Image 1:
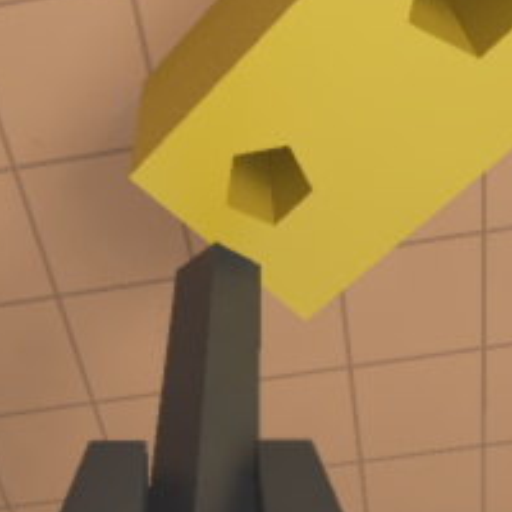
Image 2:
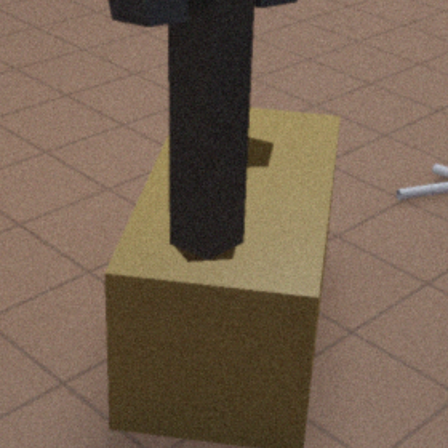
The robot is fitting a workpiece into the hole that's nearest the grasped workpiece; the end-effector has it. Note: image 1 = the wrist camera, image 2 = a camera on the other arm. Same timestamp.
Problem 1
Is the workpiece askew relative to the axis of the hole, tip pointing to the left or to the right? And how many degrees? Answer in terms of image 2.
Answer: Right, 1°

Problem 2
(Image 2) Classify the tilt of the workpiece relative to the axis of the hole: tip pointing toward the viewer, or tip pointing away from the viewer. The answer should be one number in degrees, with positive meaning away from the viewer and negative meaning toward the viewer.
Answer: 4

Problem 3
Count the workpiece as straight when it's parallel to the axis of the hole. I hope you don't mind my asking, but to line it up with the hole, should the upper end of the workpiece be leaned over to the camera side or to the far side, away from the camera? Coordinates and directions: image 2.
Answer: Far side

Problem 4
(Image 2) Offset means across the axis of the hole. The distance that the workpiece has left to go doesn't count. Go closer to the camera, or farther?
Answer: Farther.

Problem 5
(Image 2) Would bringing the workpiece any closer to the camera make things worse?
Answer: Yes

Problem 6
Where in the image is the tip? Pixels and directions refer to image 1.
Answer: (220, 279)

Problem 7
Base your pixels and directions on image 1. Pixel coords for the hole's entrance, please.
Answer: (267, 185)

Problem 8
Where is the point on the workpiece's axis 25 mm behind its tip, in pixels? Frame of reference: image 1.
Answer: (213, 375)

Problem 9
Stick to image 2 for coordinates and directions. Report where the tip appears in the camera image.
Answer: (206, 236)

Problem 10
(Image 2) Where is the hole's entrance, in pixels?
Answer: (205, 244)

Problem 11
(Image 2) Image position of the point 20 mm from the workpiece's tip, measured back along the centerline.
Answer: (207, 148)

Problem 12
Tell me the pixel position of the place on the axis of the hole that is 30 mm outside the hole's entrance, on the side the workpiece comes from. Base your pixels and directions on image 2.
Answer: (209, 115)

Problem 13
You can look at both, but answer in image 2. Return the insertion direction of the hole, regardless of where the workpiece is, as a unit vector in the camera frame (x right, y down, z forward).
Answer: [-0.05, 0.86, 0.50]

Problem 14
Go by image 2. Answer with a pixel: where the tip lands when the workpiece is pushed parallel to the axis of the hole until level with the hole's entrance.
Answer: (204, 282)

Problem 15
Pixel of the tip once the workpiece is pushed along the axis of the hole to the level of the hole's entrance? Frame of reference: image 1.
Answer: (219, 246)
